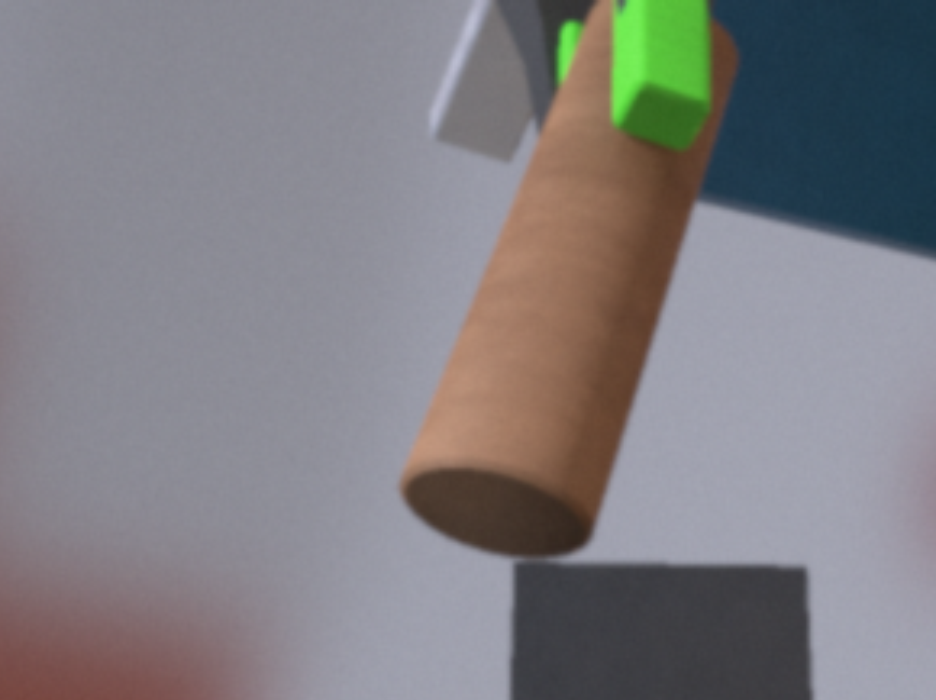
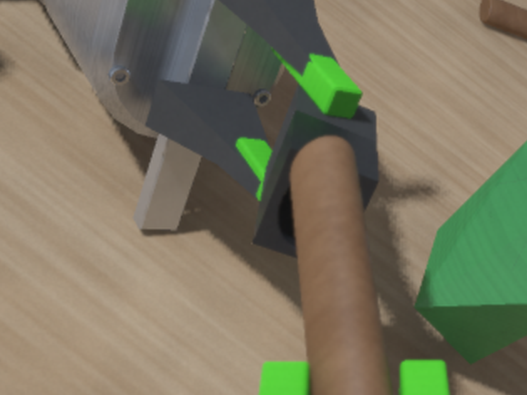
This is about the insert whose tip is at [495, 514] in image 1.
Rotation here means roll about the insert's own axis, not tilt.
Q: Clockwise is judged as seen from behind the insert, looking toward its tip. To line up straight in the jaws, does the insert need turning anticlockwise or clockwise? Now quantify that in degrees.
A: 18.8° anticlockwise

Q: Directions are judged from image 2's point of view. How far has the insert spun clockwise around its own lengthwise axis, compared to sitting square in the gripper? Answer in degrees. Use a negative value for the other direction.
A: 18.8

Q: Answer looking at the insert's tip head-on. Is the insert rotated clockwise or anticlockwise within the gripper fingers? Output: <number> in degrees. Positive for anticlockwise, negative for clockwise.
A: 18.8
